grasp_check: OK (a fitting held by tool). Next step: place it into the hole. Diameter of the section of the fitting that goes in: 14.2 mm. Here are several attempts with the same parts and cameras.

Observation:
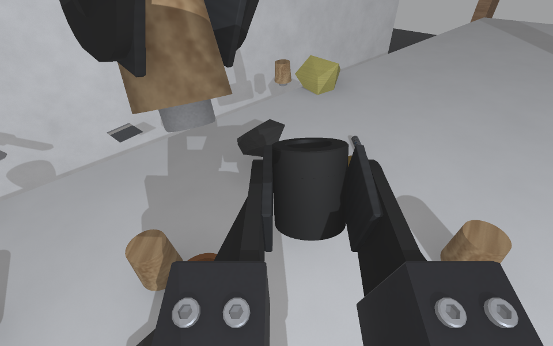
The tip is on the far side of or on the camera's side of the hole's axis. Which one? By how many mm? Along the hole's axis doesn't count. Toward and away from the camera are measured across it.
1 mm to the camera's side
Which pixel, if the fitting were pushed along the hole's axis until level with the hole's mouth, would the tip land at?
(195, 151)

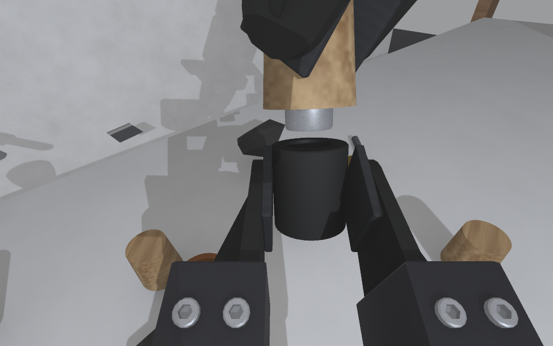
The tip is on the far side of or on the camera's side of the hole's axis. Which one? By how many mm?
0 mm
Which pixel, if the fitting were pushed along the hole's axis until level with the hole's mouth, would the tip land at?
(308, 143)

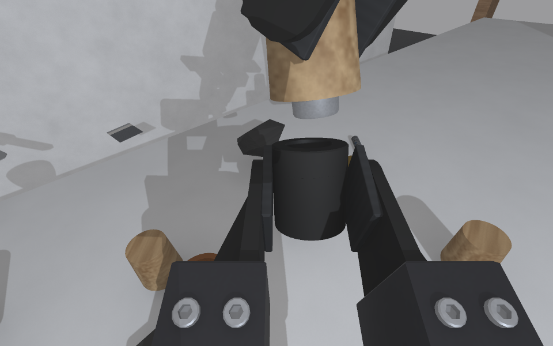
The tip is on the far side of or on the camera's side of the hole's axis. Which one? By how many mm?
4 mm to the far side
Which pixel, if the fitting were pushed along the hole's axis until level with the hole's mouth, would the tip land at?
(315, 140)
